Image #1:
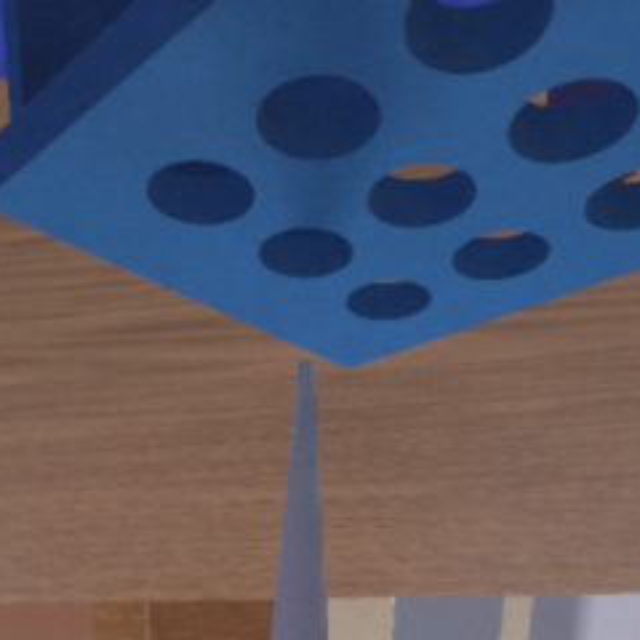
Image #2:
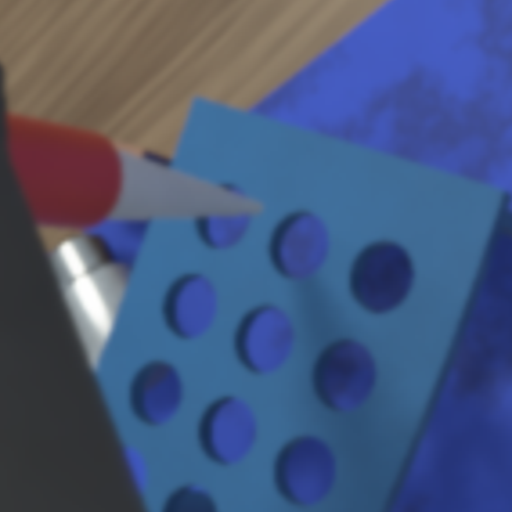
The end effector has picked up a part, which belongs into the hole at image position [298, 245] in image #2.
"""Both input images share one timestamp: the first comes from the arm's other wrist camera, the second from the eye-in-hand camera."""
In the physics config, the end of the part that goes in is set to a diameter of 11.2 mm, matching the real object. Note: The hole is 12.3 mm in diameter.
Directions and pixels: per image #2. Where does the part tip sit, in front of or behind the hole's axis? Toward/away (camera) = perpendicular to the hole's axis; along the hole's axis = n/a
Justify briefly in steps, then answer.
Image #2: tip at (257, 208), hole at (298, 245)
Image #1: tip at (306, 363), hole at (305, 254)
Let g be the gap along the axis, d the offset away from image #2's camera, and s the offset downward in image #2
s ≈ -4.1 mm
In image #2 it looks 8.8 mm out along the axis: 0.5 g + 0.87 d + 0.02 s = 8.8
In image #1 it looks 11.4 mm out along the axis: 0.92 g + 0.28 d - 0.28 s = 11.4
Solving: g = 9.7 mm, d = 4.6 mm
Answer: behind
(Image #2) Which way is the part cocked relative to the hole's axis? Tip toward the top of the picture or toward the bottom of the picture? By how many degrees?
up, 4°
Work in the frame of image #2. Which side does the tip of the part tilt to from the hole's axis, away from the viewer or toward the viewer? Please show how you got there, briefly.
If it were straight, the part would be seen about 32° from end-on
It's seen about 28° from end-on
Its tail end leans 32 - 28 = 4° toward the viewer, so its tip points away from the viewer
Answer: away
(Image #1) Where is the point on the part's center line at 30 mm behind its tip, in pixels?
(300, 595)
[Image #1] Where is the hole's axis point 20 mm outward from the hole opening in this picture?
(302, 435)
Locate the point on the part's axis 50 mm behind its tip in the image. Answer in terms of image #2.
(91, 181)
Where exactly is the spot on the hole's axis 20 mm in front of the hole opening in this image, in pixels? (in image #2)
(241, 228)
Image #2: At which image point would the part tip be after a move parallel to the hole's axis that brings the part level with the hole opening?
(284, 216)
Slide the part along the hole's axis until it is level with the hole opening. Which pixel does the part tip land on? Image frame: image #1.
(308, 278)
